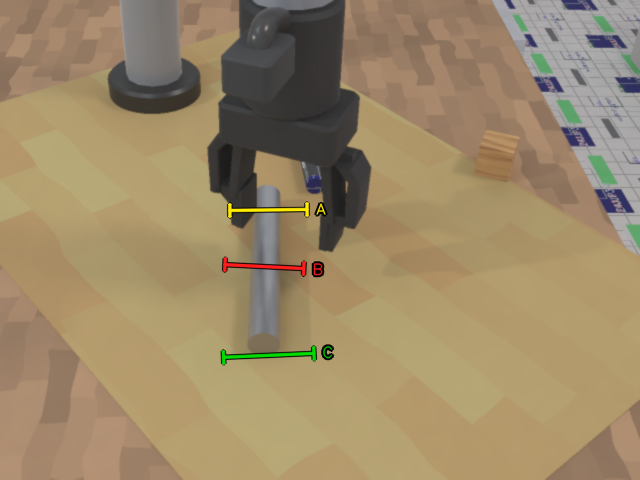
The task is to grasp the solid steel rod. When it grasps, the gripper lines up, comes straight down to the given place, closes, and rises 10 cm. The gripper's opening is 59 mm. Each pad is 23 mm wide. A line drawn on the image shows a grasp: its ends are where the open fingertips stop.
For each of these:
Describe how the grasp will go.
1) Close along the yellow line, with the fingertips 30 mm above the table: The fingers miss it, and close on air.
